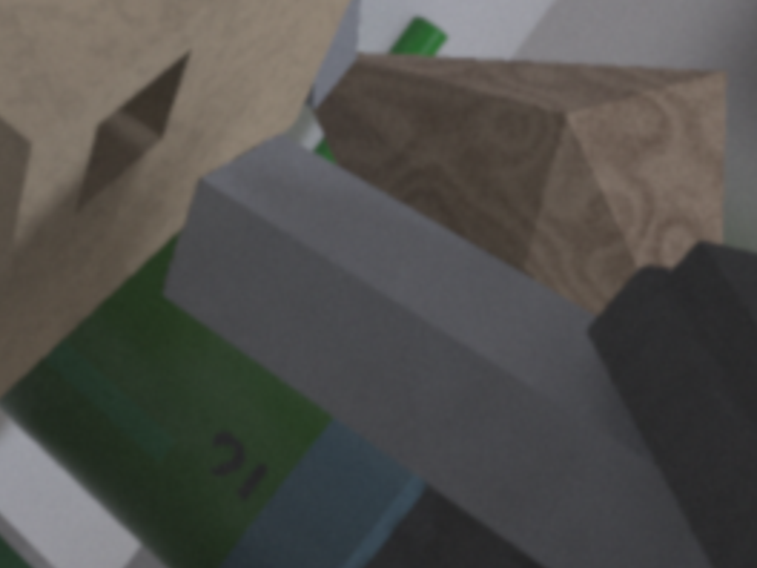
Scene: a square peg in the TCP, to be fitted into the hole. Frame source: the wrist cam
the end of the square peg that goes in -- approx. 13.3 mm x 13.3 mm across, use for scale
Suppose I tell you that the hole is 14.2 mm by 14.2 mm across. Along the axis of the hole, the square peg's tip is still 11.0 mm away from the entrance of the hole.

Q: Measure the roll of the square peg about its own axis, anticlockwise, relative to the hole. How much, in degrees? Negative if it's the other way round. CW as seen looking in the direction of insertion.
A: -16
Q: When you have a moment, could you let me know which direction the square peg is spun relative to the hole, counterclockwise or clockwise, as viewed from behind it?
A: Clockwise
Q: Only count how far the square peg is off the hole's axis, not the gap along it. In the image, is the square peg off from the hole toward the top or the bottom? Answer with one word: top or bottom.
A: bottom
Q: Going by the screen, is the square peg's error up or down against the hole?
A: The error is down on the screen.
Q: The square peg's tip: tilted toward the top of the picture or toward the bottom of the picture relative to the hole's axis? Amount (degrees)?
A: Down, 5°
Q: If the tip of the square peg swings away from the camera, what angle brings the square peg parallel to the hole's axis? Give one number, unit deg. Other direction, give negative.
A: -8
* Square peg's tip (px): [217, 209]
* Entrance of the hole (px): [132, 132]
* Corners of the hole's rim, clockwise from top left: [97, 124], [192, 47], [162, 139], [73, 215]
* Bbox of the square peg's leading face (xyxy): [164, 137, 269, 283]
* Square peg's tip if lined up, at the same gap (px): [223, 201]
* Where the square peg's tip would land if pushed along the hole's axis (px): [127, 139]
